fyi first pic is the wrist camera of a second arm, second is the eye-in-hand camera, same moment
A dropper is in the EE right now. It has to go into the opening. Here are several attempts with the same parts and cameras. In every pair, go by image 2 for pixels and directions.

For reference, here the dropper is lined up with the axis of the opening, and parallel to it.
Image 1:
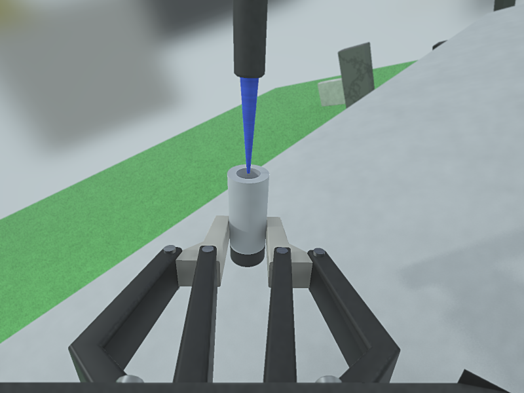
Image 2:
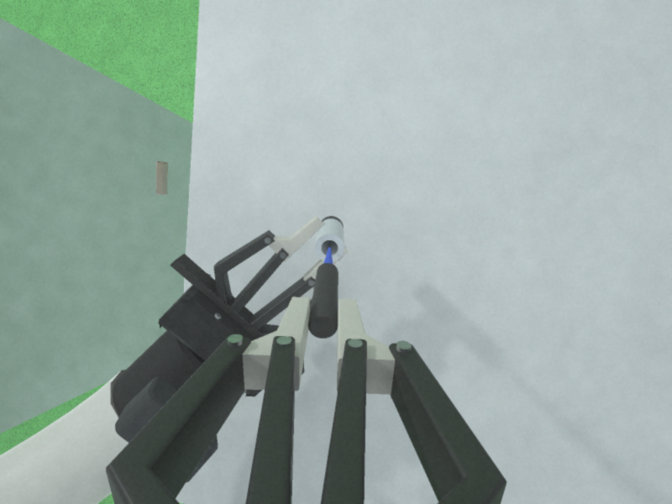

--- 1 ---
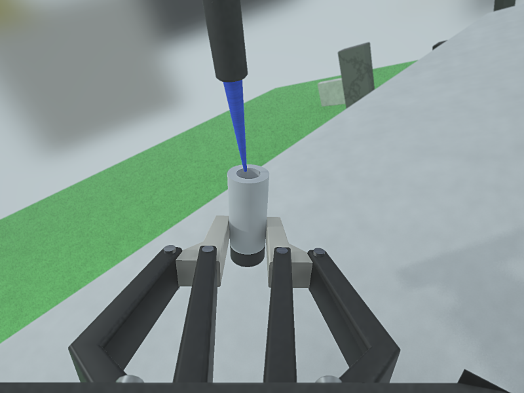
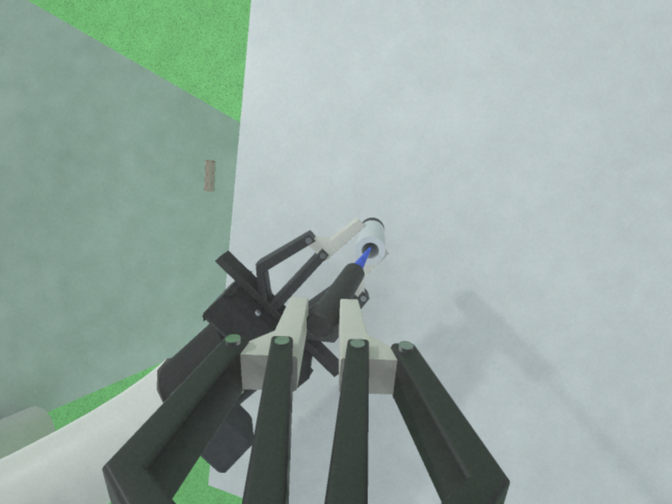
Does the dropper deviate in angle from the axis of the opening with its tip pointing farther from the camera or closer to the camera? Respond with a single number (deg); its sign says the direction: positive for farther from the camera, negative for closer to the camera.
-1
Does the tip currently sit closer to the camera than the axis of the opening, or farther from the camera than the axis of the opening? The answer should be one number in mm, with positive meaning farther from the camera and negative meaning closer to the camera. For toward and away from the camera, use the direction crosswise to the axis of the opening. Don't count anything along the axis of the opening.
-1.9
